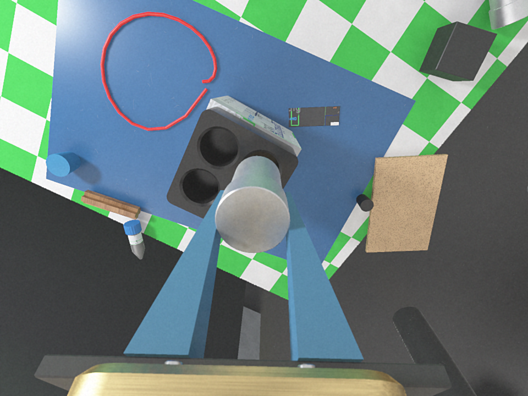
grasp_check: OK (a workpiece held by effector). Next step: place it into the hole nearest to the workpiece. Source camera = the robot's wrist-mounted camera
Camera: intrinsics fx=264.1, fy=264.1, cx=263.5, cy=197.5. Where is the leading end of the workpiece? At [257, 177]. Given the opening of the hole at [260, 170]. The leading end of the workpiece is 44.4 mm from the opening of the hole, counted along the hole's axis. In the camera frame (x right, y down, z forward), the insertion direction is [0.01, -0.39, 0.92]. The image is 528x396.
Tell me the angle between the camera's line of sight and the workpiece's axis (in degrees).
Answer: 18.4

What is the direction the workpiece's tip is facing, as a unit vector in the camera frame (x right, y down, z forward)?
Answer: [0.01, -0.39, 0.92]

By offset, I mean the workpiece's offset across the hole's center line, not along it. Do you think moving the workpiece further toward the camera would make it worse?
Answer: Yes

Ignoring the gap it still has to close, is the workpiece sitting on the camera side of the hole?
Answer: Yes

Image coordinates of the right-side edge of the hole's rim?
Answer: [279, 172]

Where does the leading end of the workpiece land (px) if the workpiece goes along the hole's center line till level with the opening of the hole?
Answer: [259, 160]

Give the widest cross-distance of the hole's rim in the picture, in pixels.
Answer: 37

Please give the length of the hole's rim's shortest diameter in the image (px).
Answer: 36

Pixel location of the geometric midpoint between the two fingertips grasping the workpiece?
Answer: [255, 196]
